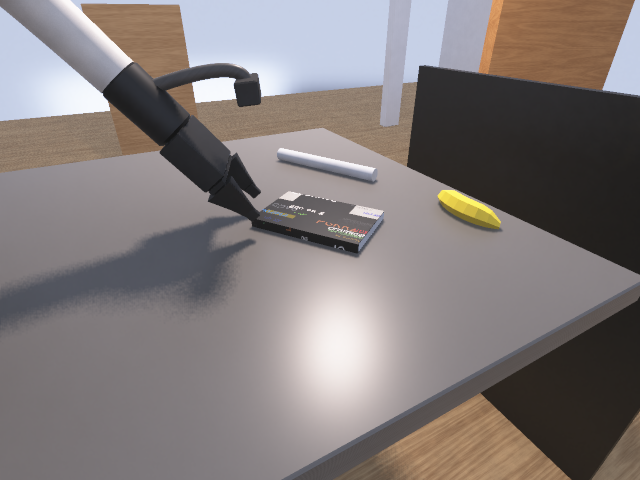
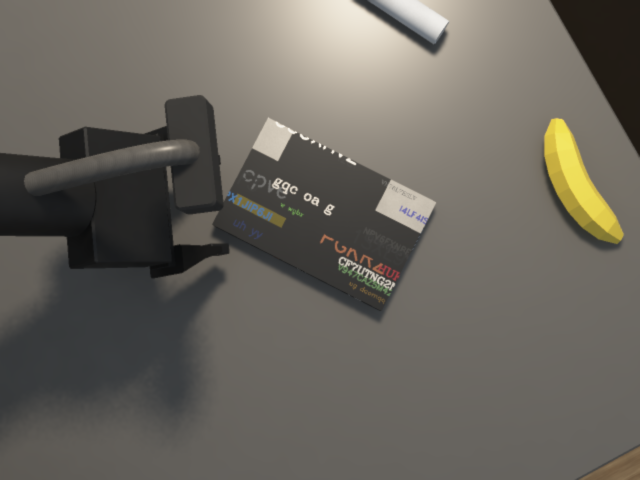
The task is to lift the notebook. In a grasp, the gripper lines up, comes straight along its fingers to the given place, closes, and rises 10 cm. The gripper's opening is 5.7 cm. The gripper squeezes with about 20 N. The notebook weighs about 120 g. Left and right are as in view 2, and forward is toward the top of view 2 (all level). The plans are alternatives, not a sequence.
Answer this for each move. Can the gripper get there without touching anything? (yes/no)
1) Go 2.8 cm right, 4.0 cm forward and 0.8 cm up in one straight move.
yes
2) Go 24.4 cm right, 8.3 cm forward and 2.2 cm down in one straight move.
no
